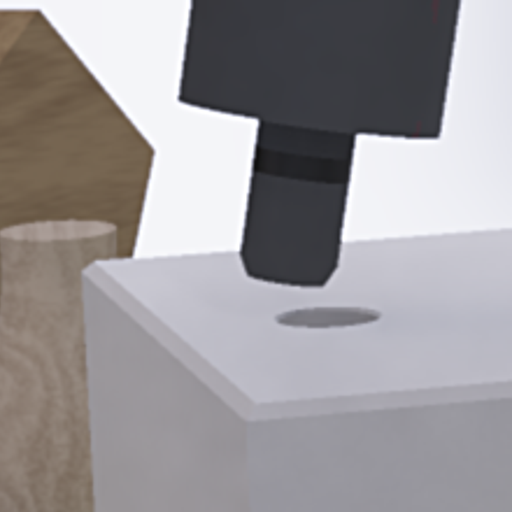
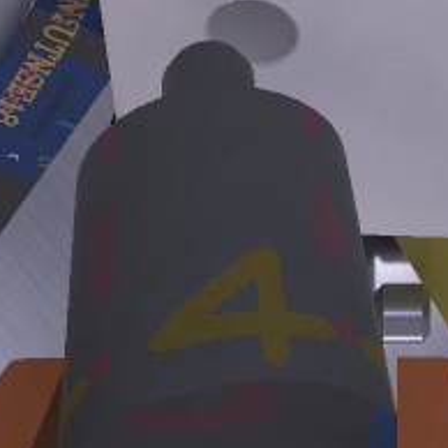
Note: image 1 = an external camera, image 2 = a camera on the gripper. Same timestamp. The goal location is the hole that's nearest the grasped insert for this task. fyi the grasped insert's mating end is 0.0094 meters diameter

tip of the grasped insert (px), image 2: [207, 66]
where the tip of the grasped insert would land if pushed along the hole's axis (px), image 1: [287, 322]
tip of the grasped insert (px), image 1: [285, 280]
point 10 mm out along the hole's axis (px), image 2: [241, 104]
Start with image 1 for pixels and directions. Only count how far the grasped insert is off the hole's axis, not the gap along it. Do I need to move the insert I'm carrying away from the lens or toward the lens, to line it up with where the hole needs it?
I need to move it away from the lens.
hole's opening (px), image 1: [328, 317]
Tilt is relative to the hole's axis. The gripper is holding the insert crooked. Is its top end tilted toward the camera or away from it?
away
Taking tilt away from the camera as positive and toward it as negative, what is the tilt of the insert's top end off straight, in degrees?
+4°
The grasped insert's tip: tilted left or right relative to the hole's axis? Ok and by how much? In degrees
left, 10°
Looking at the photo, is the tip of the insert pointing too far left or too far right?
It's pointing too far left.
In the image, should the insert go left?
No
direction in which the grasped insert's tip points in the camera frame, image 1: [-0.14, 0.96, 0.23]
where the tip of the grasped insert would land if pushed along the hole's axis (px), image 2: [213, 39]
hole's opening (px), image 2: [252, 34]
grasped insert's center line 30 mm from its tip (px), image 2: [224, 324]
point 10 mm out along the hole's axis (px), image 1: [324, 211]
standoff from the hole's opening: 4.0 mm
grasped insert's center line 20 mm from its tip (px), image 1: [316, 66]
